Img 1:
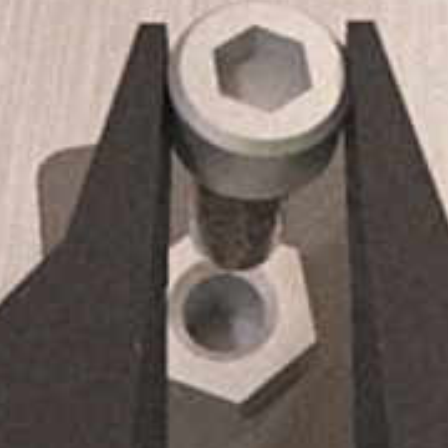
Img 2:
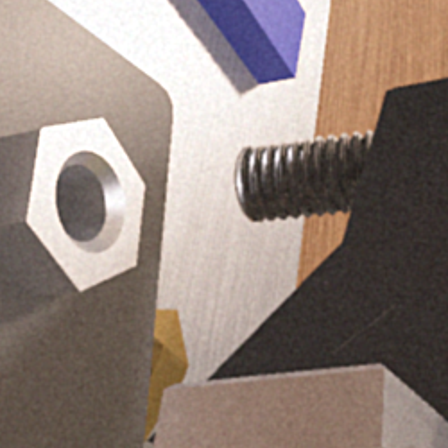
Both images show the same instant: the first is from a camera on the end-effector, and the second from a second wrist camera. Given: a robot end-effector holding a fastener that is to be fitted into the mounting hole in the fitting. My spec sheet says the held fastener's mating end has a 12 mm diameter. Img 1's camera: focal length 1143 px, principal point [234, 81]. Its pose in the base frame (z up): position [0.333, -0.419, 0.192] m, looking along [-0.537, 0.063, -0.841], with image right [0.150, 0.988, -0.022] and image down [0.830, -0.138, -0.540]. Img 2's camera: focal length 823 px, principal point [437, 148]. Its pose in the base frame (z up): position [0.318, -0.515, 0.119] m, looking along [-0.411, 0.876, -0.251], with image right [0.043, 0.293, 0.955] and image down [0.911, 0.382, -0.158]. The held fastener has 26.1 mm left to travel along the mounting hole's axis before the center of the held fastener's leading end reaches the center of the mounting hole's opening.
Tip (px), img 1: [235, 230]
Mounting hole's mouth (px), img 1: [223, 307]
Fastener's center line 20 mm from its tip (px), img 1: [248, 153]
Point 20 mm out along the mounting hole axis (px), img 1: [218, 250]
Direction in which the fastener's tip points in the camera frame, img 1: [-0.07, 0.54, 0.84]
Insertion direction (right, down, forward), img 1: [0.02, 0.54, 0.84]
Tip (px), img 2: [249, 184]
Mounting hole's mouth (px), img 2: [91, 201]
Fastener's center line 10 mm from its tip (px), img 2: [313, 177]
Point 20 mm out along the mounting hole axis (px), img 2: [205, 182]
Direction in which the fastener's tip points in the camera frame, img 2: [-0.98, 0.11, 0.17]
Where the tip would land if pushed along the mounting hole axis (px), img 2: [101, 208]
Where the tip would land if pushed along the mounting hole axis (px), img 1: [239, 307]
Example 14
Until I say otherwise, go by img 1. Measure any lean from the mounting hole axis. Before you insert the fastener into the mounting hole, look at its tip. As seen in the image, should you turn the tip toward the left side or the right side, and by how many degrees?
The right side, 5 degrees
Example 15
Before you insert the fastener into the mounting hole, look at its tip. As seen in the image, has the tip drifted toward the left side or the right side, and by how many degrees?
The left side, 5 degrees
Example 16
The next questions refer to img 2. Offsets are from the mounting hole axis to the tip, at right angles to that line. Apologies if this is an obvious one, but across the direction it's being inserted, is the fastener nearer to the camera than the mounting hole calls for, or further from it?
further
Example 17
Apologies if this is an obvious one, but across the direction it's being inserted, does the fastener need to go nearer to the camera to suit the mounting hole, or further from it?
nearer
